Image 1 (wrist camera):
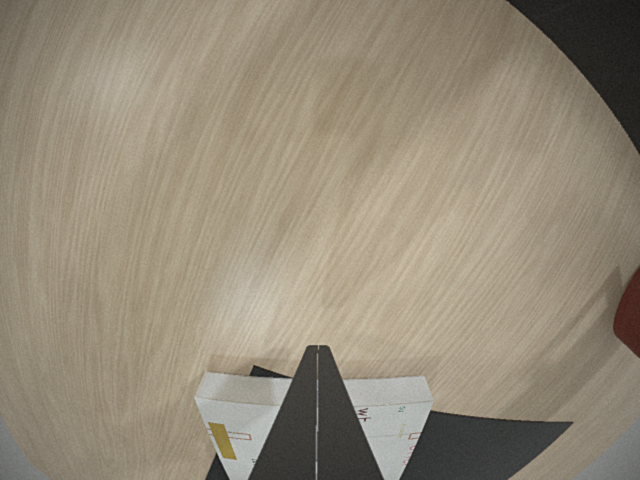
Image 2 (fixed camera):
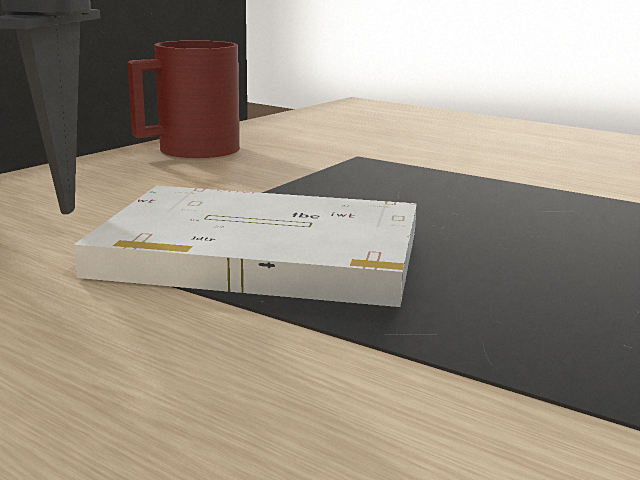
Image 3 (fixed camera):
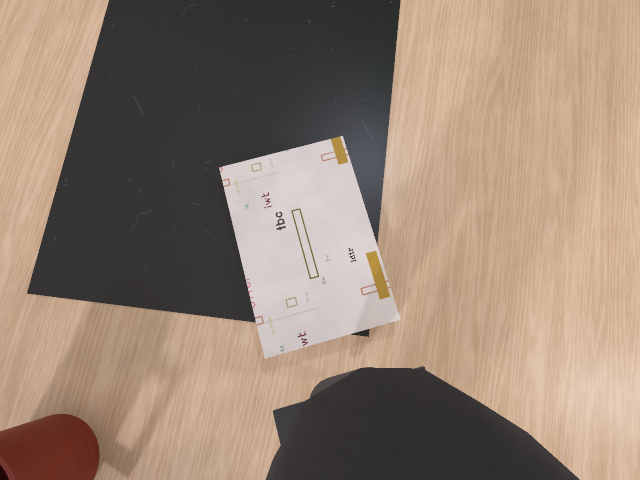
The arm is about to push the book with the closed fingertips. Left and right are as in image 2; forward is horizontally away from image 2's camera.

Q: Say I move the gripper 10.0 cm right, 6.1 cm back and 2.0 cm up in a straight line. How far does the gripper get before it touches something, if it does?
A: All the way
